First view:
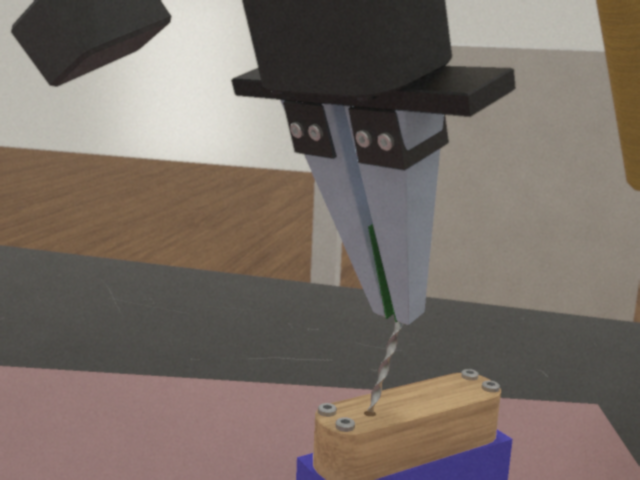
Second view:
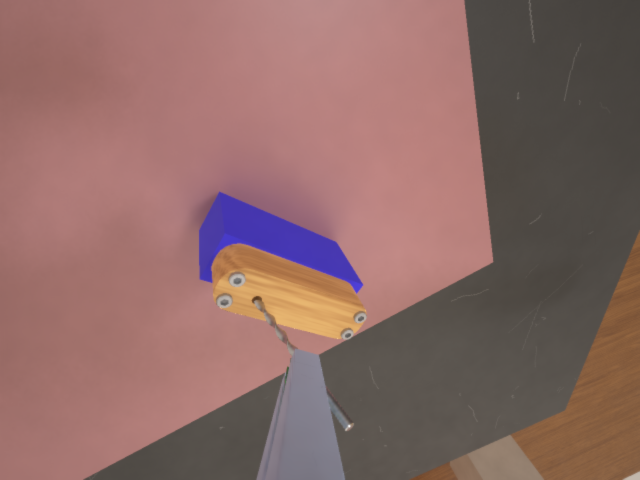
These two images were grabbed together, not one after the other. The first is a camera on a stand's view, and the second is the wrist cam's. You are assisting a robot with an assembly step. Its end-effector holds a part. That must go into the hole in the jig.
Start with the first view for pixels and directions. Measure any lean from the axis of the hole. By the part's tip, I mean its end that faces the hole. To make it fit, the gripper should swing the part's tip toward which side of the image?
Right
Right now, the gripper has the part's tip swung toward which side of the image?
Left
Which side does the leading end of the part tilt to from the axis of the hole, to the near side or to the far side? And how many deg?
Near side, 16 deg
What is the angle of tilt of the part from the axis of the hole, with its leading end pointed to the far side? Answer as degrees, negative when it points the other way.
-16
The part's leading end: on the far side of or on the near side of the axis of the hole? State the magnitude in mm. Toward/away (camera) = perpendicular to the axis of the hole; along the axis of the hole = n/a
Far side, 0.1 mm
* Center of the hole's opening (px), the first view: x=370, y=413
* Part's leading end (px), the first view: x=370, y=411
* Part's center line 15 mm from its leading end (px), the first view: x=384, y=368
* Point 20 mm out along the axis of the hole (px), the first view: x=373, y=357
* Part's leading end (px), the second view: x=257, y=301
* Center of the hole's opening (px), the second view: x=256, y=300
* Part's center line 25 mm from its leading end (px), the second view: x=290, y=346
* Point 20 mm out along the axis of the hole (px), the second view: x=264, y=336
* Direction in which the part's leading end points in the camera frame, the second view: [-0.58, -0.54, 0.60]
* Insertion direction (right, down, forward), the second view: [-0.29, -0.51, 0.81]
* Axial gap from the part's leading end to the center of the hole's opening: 0.8 mm
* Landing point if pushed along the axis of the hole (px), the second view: x=257, y=300
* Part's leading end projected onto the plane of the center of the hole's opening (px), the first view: x=370, y=413
